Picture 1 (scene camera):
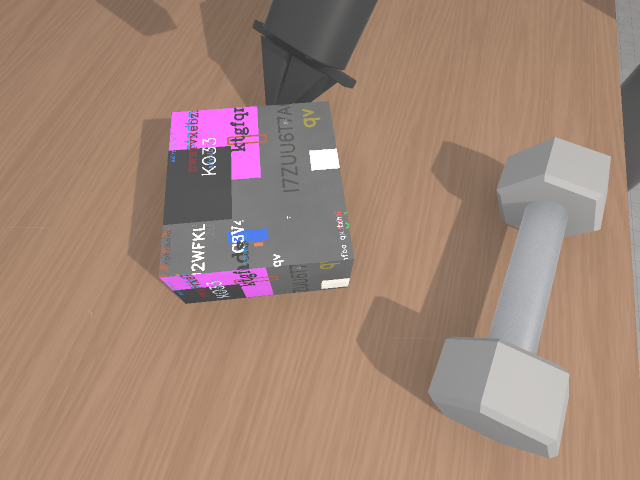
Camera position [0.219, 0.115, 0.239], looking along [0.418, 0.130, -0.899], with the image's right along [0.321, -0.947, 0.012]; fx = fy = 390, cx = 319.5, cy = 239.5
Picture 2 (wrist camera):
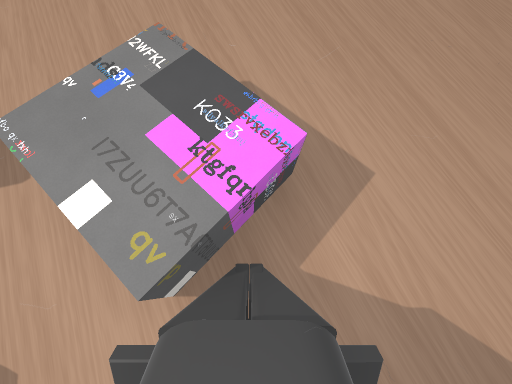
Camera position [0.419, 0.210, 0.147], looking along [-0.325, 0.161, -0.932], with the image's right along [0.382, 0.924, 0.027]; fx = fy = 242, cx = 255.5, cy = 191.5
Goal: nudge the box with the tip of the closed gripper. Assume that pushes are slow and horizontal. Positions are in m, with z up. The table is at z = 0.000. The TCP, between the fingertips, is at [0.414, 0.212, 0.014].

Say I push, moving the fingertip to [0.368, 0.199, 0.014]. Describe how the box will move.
It slides along with almost no turn.

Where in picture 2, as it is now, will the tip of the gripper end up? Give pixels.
[198, 205]

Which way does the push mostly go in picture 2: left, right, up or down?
up

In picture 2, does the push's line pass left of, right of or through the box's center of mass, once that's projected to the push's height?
Through it

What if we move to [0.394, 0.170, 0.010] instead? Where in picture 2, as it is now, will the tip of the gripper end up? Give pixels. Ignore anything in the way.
[162, 271]

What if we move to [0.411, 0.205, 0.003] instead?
[235, 275]

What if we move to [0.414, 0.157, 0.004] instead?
[150, 319]

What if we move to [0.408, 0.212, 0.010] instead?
[244, 264]

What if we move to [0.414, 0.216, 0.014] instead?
[256, 272]
